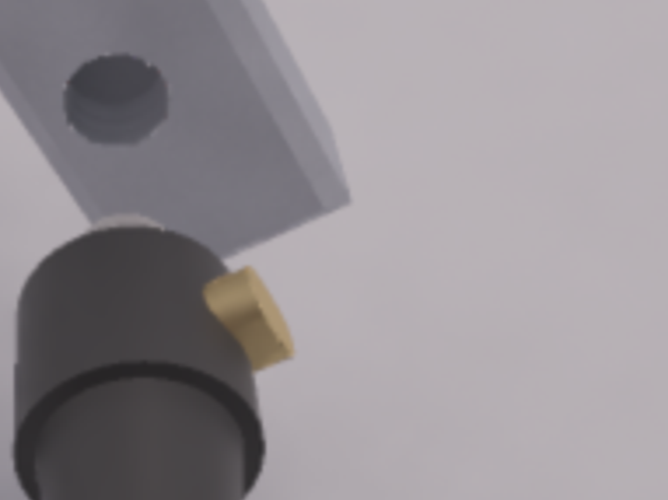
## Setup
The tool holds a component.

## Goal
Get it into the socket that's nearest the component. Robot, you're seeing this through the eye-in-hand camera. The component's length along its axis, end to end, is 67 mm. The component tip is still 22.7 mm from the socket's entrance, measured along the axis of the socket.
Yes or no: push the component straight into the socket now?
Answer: Yes. It's lined up and straight, so slide it straight in.

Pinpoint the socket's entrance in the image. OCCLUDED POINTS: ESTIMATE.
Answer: [116, 102]

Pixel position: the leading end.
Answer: [125, 255]

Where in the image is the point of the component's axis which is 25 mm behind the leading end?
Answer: [141, 485]

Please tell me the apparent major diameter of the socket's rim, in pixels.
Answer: 105 px

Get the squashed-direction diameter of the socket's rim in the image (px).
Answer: 90 px

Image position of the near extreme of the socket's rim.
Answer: [112, 55]

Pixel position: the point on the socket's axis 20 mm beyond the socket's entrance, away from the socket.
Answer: [125, 232]

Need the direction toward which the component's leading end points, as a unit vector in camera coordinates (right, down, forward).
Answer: [-0.02, -0.61, 0.79]

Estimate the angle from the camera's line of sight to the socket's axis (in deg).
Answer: 31.0 degrees

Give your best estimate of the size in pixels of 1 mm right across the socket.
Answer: 11.2

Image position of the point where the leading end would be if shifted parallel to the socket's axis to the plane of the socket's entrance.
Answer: [114, 104]
